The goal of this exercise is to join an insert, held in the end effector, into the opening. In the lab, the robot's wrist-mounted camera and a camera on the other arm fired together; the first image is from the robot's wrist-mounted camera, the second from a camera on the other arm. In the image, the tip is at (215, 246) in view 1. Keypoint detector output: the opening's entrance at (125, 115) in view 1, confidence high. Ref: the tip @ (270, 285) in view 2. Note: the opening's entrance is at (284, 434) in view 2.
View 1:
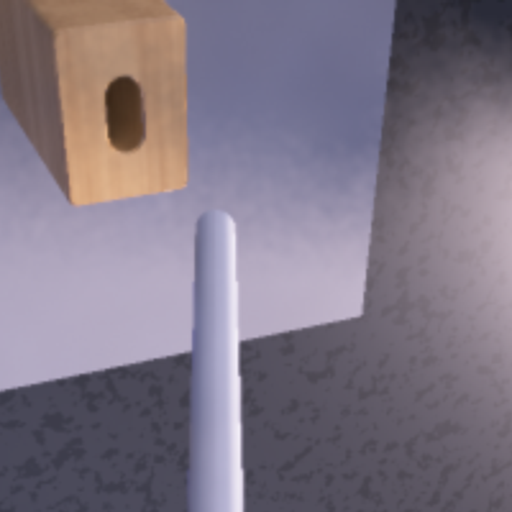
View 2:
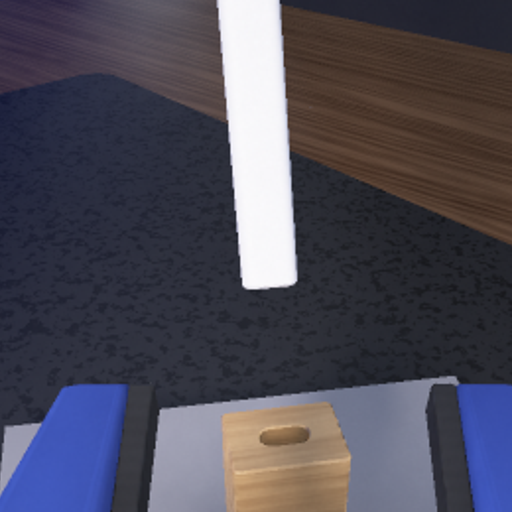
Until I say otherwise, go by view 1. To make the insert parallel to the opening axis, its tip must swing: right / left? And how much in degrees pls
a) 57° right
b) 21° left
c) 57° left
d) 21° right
b
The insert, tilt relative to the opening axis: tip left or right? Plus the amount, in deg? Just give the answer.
21° right
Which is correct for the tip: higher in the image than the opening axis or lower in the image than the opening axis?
Lower
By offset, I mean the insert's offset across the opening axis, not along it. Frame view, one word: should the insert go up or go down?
up
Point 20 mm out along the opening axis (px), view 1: (180, 182)
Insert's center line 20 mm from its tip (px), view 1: (215, 352)
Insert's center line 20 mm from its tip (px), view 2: (259, 144)
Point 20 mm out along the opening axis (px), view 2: (286, 340)
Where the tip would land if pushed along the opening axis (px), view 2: (270, 437)
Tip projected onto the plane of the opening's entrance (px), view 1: (127, 137)
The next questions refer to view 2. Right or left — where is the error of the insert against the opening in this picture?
Left
